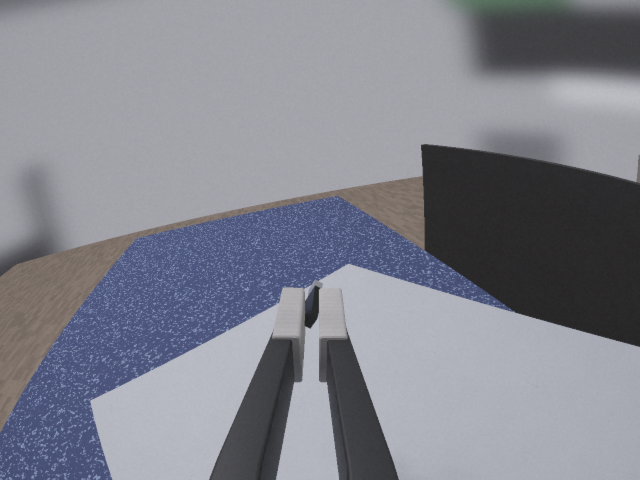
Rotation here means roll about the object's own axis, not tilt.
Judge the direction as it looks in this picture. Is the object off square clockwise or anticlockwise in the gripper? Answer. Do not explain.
clockwise
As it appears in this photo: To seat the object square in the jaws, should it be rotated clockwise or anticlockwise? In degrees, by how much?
anticlockwise, 28.9°
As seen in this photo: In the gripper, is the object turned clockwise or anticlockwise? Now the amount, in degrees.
clockwise, 28.9°
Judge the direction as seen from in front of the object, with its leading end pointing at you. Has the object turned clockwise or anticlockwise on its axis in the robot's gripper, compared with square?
anticlockwise
